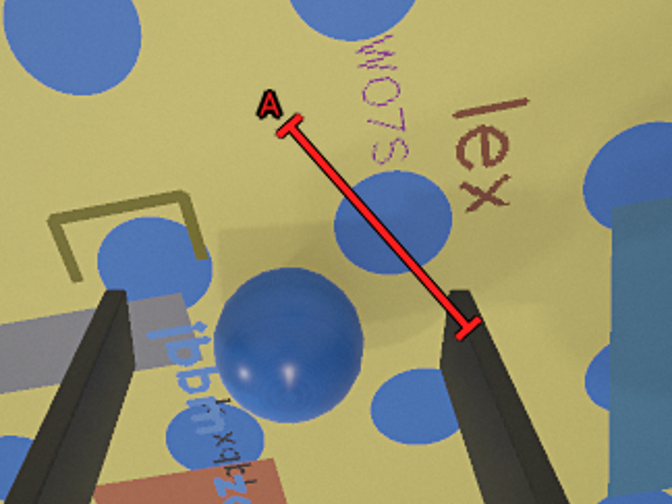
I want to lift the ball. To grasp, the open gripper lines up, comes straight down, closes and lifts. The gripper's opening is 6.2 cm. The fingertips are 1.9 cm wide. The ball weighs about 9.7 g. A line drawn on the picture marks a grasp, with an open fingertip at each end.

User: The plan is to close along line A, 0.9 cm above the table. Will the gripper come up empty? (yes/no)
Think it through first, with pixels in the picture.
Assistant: Open fingertips: (289, 125) and (468, 328)
Way in: clear.
Between the pads: nothing. They close 0.4 cm to the side of it.
Answer: yes
